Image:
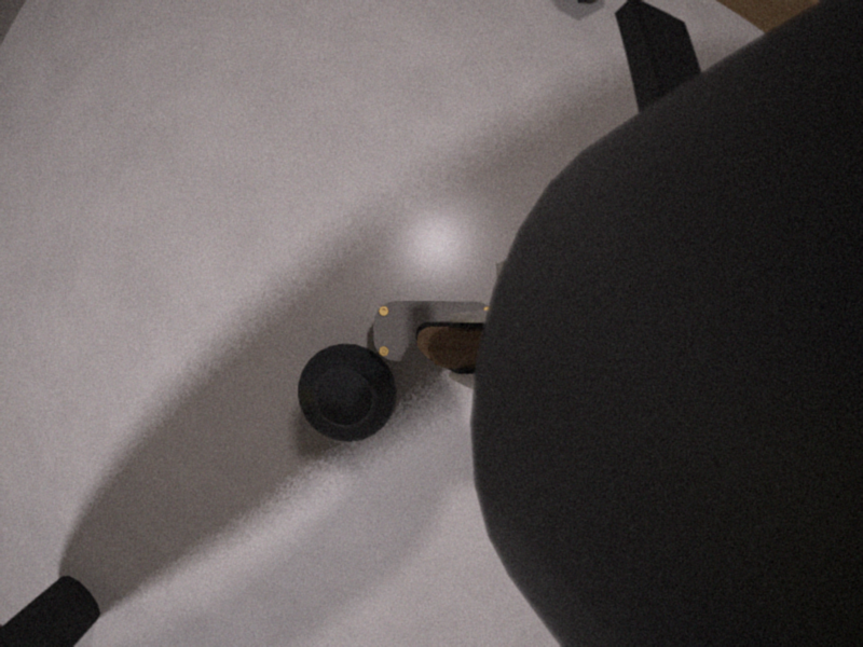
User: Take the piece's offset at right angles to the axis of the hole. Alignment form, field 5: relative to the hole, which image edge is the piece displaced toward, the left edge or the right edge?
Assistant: Left edge

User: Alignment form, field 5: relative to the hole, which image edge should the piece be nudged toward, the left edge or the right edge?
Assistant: Right edge

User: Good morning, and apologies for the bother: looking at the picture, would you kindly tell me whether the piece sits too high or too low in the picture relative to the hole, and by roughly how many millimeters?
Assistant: Too low, by 2.3 mm

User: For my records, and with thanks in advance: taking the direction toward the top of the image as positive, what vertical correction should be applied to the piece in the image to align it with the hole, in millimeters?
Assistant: +2.3 mm
